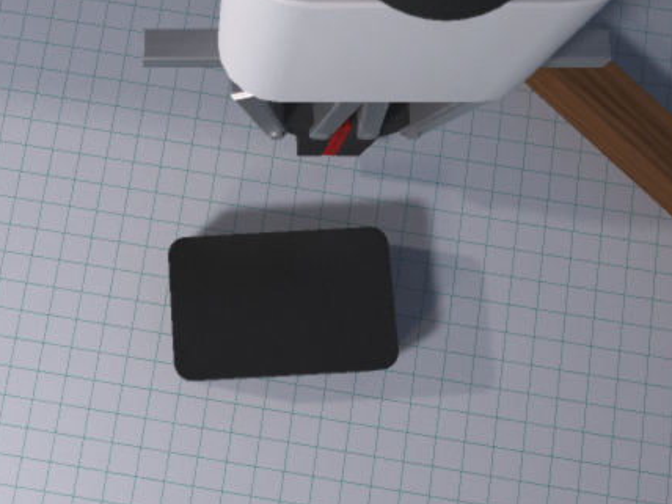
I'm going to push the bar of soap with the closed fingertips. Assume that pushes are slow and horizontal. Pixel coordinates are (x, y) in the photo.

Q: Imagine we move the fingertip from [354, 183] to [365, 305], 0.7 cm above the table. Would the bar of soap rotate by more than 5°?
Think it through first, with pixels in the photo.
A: In the photo, it goes mostly down.
The center of mass is at [278, 306].
The push's line passes right of the center of mass.
Pushing down, right of the center of mass, turns it clockwise.
Answer: Yes.
